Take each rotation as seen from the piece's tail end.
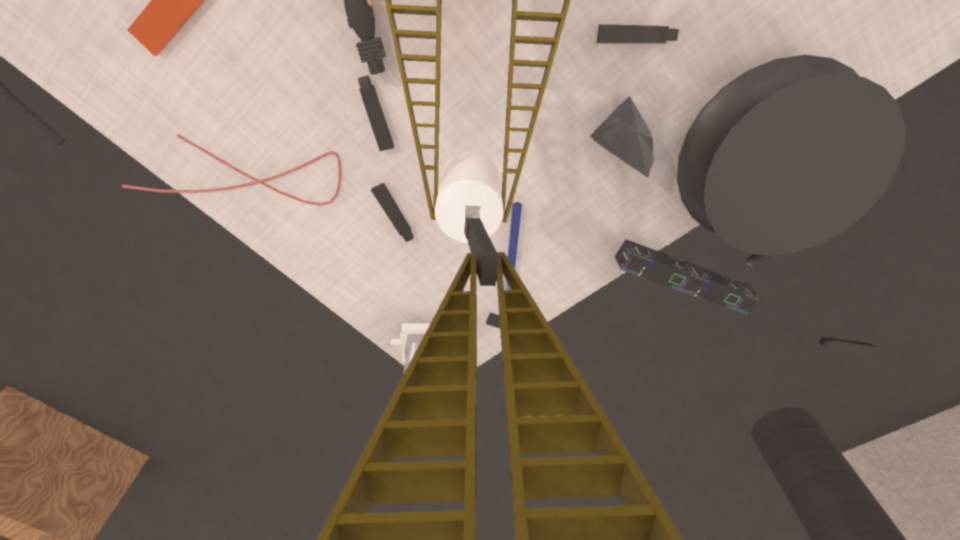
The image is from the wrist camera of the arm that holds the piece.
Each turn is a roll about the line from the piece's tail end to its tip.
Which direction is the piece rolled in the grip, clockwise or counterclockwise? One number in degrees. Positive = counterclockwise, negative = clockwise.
-8
